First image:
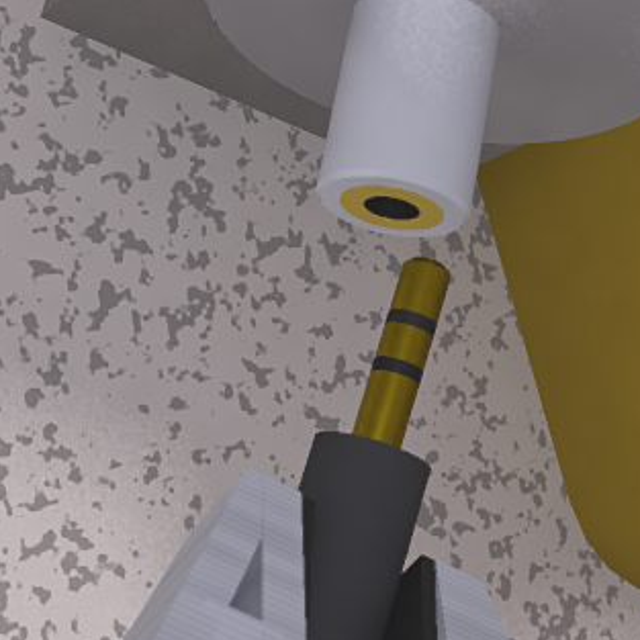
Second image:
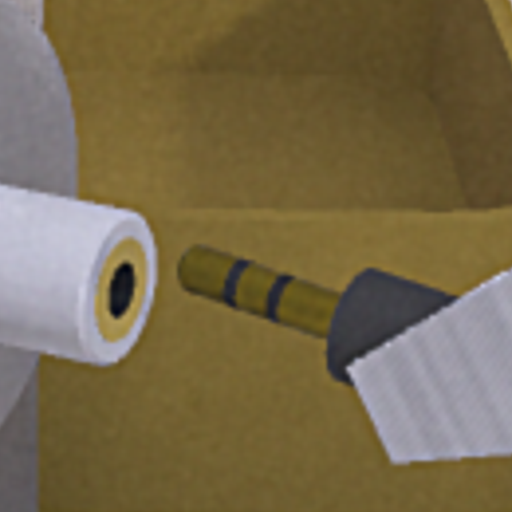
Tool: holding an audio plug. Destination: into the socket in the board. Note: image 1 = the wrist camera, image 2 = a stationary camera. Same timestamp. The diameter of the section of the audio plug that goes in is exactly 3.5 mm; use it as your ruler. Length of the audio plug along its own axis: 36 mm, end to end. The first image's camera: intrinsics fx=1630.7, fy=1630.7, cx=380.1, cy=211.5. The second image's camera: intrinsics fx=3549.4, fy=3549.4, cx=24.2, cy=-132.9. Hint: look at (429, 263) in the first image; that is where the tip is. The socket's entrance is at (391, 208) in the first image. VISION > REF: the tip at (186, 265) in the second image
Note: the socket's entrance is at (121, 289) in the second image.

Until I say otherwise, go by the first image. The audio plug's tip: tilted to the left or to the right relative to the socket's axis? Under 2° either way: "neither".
right
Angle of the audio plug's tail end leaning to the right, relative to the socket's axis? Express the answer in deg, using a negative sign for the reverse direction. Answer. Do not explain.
-6
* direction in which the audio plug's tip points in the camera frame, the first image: [0.28, -0.90, 0.34]
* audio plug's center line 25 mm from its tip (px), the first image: (325, 612)
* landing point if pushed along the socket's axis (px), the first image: (437, 215)
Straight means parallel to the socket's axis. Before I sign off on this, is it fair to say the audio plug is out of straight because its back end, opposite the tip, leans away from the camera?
Yes
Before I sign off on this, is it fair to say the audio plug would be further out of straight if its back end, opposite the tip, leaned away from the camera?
Yes
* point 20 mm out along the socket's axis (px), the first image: (340, 480)
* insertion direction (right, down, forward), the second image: [-0.86, -0.13, 0.49]
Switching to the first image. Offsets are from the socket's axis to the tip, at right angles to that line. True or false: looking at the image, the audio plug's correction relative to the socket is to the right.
False
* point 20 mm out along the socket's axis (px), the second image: (376, 345)
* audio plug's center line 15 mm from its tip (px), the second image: (368, 329)
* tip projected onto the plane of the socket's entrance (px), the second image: (140, 255)
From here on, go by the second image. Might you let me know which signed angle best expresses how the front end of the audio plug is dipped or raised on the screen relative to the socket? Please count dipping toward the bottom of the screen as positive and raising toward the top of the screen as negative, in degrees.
-6°
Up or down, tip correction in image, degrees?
Down 6°
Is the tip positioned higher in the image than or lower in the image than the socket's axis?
higher
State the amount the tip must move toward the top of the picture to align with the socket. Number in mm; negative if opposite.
-2.7
